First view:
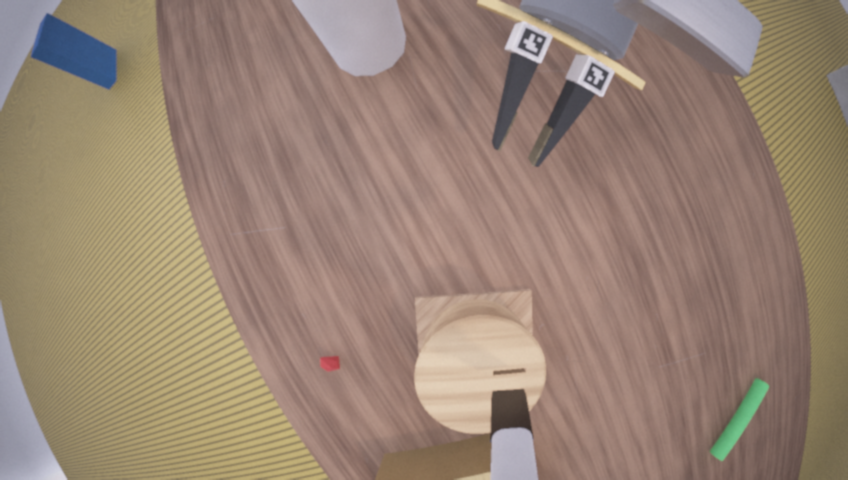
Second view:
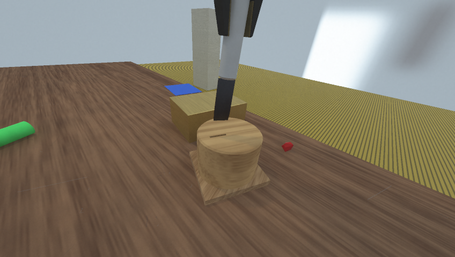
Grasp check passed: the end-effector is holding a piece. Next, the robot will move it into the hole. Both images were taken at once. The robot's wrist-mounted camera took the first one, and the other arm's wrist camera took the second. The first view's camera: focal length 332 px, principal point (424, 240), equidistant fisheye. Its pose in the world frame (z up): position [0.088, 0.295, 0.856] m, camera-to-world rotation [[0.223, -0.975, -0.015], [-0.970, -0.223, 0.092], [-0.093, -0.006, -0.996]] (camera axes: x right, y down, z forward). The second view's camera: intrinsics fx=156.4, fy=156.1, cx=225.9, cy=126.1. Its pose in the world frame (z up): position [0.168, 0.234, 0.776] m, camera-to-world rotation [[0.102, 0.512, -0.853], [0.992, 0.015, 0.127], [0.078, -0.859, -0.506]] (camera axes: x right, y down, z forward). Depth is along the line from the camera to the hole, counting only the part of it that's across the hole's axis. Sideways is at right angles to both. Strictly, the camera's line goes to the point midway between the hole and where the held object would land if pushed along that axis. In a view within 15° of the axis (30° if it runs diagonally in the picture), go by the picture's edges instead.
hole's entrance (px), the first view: (509, 371)
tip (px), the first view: (508, 390)
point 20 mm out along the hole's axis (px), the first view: (515, 386)
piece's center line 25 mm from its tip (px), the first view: (510, 416)
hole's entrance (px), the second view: (218, 135)
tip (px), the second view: (220, 120)
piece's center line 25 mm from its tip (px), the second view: (224, 97)
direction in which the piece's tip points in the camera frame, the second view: [-0.15, 0.90, 0.42]
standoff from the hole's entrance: 17.3 mm
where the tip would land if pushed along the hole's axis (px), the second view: (219, 133)
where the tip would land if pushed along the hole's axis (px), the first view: (503, 377)
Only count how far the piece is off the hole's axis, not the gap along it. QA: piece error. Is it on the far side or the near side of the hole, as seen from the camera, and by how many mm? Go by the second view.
Far side, 4.4 mm
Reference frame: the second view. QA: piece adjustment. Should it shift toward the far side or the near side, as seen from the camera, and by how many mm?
Near side, 4.4 mm
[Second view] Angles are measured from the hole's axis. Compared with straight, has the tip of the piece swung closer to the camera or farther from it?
closer
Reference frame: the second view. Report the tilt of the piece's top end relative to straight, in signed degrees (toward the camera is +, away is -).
-5°
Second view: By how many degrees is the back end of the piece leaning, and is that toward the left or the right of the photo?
4°, toward the right.
